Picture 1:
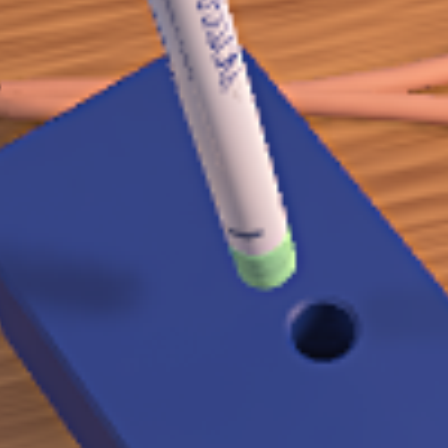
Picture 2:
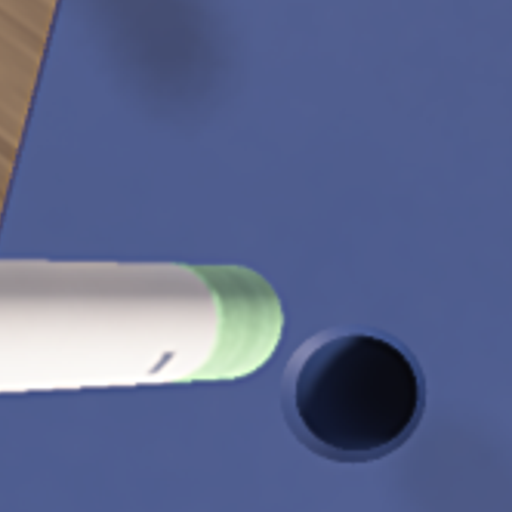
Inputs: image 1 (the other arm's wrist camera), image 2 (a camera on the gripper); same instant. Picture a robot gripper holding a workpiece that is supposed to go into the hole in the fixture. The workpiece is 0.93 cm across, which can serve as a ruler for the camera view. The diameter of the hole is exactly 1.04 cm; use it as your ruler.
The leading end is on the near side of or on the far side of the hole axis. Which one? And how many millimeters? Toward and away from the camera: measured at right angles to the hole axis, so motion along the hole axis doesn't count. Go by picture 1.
2.8 mm to the far side
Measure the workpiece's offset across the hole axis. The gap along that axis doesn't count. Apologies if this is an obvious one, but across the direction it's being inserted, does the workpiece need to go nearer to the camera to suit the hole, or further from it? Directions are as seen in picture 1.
nearer
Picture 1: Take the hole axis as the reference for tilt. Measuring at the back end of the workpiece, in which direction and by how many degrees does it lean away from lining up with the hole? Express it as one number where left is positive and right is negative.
+5°
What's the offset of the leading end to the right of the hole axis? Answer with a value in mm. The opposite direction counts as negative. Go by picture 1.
-8.0
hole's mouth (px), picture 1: (322, 328)
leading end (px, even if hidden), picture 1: (267, 264)
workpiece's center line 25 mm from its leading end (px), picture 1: (243, 185)
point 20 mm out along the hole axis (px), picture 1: (319, 271)
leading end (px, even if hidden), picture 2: (231, 321)
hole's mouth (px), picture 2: (351, 394)
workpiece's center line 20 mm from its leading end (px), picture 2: (109, 323)
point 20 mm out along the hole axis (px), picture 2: (264, 416)
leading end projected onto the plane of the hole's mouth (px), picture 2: (313, 307)
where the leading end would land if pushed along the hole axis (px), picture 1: (272, 317)
